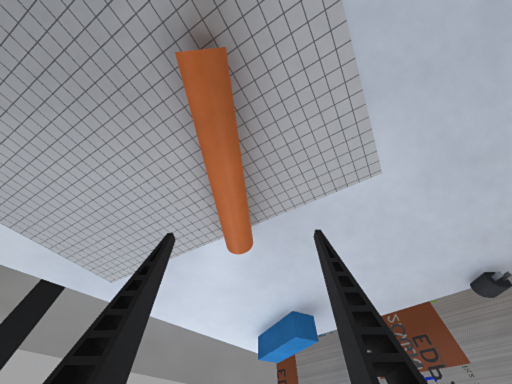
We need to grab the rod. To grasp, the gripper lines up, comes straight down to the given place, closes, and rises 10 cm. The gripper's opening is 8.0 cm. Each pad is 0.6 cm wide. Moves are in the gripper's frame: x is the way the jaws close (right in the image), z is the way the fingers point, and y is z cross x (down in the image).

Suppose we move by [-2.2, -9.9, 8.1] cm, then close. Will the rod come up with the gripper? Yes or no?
No

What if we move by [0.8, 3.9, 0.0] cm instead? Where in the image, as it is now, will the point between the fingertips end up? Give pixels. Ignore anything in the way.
[259, 273]

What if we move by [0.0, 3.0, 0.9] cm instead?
[247, 254]

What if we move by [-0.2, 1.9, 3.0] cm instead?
[244, 220]
